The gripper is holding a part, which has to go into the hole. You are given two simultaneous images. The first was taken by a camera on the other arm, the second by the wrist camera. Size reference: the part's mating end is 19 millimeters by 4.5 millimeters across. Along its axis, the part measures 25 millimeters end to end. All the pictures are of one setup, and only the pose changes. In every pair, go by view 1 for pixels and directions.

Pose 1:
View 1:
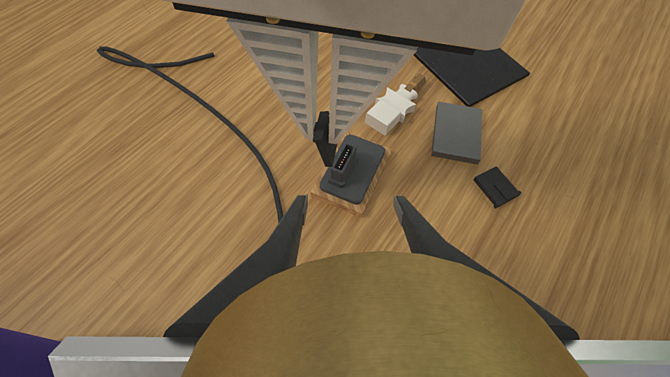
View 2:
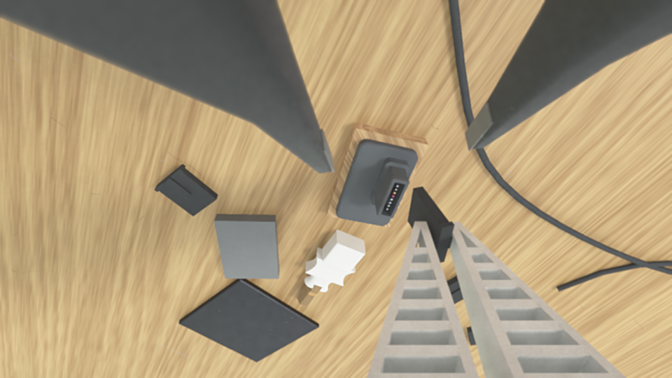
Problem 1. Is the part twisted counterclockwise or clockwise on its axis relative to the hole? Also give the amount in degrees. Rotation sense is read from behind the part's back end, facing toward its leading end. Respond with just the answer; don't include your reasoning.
counterclockwise, 15 degrees

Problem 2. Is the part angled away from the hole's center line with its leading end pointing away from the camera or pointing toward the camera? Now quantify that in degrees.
toward, 4 degrees

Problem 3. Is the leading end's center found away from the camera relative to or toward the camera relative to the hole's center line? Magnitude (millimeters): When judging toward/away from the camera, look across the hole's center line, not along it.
toward, 7.8 mm

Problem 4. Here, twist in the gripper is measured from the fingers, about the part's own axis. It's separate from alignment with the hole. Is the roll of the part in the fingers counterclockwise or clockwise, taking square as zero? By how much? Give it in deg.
0 degrees

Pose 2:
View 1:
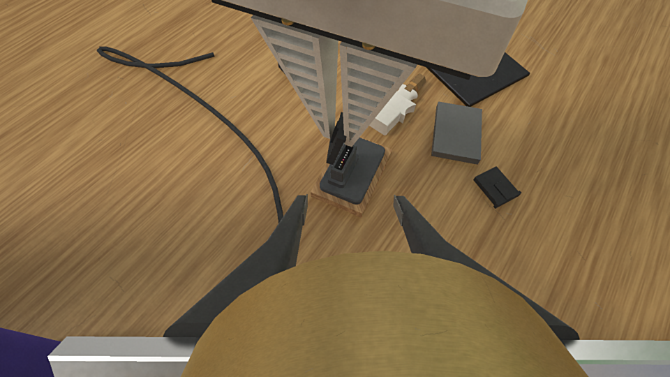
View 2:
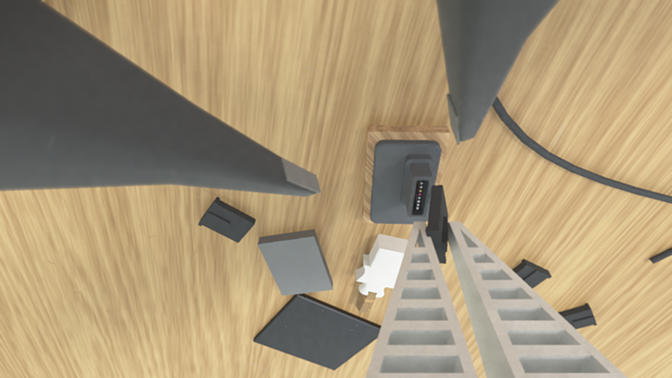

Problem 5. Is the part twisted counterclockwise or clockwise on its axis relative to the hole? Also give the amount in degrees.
counterclockwise, 17 degrees

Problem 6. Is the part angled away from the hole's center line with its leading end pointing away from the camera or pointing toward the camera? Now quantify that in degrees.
toward, 4 degrees

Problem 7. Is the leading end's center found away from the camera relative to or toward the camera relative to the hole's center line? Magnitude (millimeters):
toward, 0.8 mm

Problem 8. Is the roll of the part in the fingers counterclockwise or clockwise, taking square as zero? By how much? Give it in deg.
counterclockwise, 18 degrees

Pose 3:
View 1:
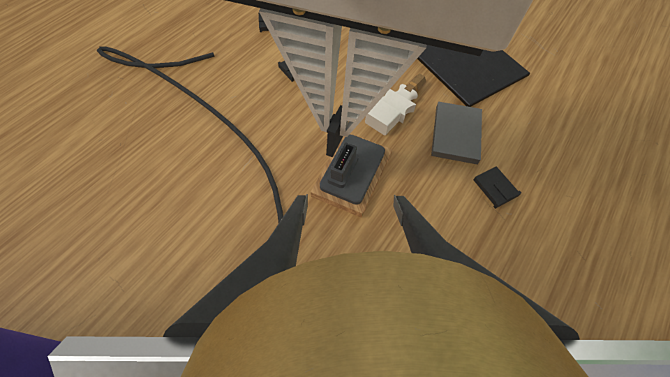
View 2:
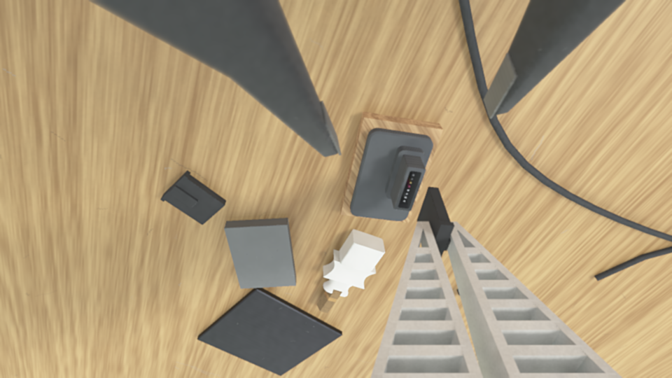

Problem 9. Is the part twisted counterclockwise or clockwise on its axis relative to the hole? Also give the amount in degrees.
counterclockwise, 3 degrees

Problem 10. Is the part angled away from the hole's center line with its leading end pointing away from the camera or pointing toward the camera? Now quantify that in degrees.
toward, 1 degree

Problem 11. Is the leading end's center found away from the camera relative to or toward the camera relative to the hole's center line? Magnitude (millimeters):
away, 4.4 mm

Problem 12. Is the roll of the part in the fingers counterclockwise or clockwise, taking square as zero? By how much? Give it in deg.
clockwise, 8 degrees
